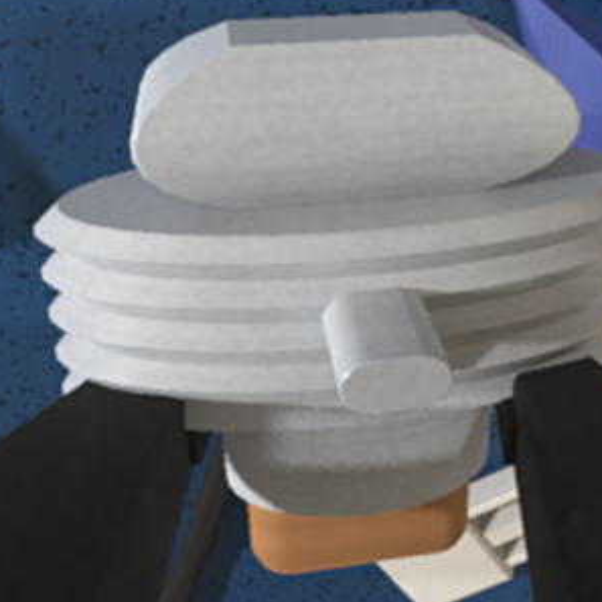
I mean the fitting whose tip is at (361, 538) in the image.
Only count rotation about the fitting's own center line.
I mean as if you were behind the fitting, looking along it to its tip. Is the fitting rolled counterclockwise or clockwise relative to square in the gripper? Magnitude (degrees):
11 degrees counterclockwise

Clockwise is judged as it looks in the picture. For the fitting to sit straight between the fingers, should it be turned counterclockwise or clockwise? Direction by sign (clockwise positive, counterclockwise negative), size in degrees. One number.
11

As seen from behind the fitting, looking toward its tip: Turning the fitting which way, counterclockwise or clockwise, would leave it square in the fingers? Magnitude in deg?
11 degrees clockwise
